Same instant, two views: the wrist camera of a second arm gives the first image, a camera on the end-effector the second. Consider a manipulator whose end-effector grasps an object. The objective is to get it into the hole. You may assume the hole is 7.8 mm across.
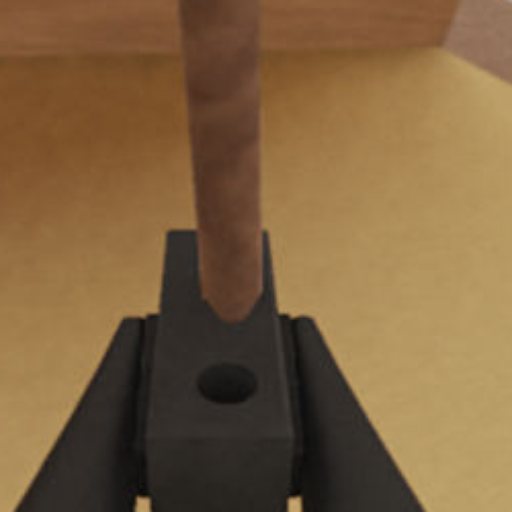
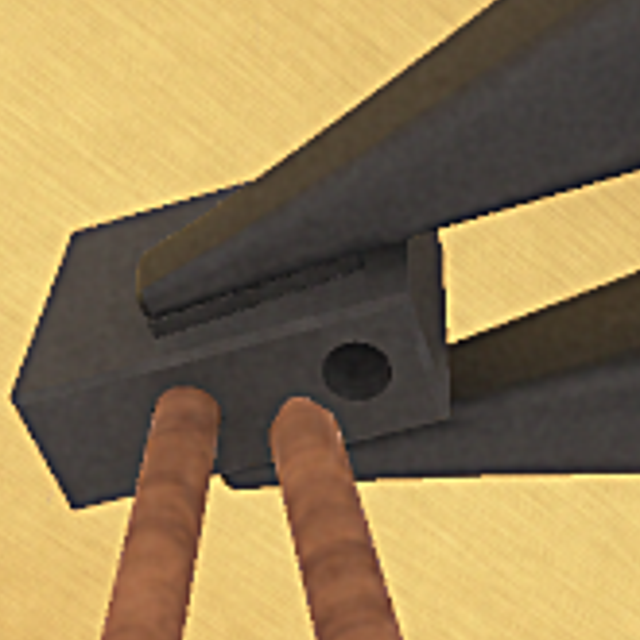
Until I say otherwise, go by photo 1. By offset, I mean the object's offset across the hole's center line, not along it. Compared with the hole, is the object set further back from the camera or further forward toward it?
Further back
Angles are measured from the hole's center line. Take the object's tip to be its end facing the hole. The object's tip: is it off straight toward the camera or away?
Away, by 11°.
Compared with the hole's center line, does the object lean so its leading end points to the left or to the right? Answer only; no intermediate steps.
right
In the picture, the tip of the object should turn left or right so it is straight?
left
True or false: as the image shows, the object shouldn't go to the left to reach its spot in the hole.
False
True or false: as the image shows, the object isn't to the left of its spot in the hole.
True
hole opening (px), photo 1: (227, 383)
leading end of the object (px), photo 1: (233, 311)
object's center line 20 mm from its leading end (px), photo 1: (227, 189)
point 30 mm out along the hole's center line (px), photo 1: (230, 165)
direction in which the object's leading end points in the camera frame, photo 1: [0.04, 0.75, 0.66]
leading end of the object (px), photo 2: (298, 411)
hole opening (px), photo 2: (356, 372)
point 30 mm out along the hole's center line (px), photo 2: (349, 540)
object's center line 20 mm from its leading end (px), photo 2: (327, 521)
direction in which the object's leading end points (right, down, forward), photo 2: [-0.19, -0.60, 0.78]
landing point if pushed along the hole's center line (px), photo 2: (301, 380)
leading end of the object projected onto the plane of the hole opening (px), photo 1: (232, 350)
